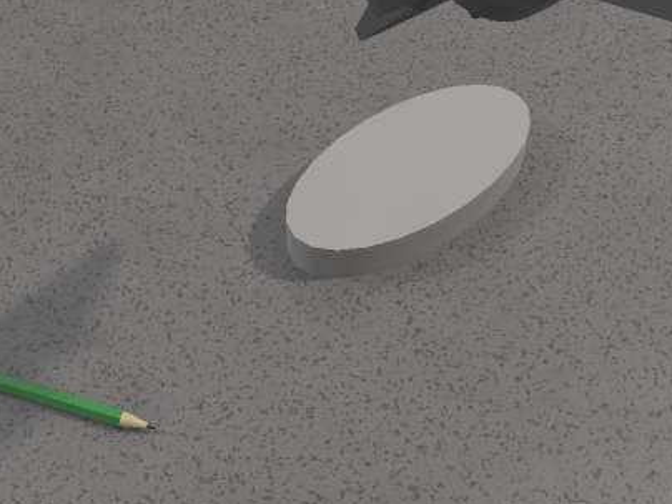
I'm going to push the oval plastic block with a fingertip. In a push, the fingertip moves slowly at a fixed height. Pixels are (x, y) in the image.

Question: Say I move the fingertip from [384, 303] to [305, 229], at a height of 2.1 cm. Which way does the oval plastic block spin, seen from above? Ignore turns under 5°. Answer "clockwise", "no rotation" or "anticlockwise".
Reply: clockwise
